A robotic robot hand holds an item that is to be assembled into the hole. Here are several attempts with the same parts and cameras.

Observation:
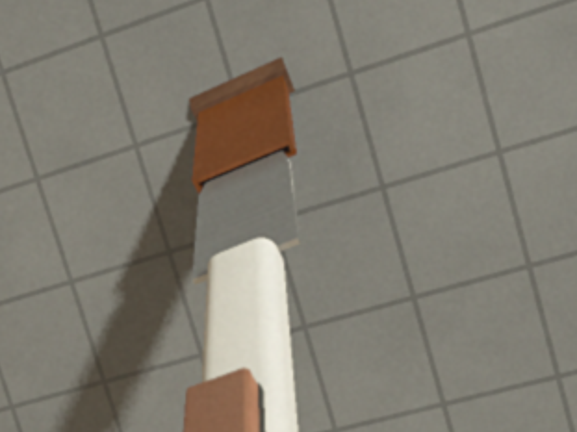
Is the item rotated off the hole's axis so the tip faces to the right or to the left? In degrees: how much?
0.0 degrees
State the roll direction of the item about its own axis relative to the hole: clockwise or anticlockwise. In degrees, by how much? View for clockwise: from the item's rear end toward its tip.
0.0 degrees
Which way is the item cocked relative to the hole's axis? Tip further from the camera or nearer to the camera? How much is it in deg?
0.0 degrees
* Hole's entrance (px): [244, 167]
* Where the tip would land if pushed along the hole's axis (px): [244, 167]
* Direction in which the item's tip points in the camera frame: [0.01, -0.57, 0.82]

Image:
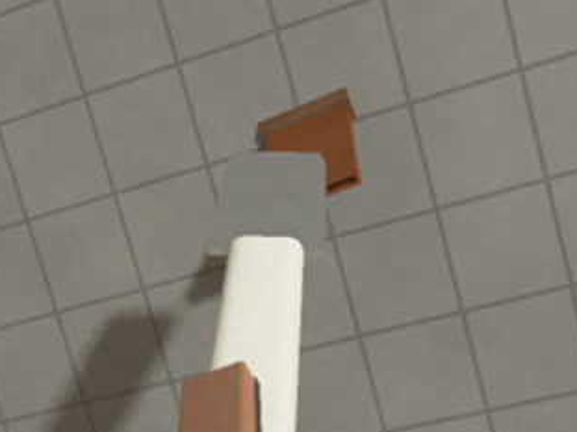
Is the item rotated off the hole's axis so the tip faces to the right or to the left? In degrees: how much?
Right, 2.7 degrees
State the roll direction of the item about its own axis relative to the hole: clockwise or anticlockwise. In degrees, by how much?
Clockwise, 22.9 degrees
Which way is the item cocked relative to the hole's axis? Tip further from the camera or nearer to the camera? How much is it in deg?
Nearer, 1.1 degrees
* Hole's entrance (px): [312, 194]
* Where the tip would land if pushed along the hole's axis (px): [277, 126]
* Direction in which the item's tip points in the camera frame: [0.09, -0.60, 0.80]
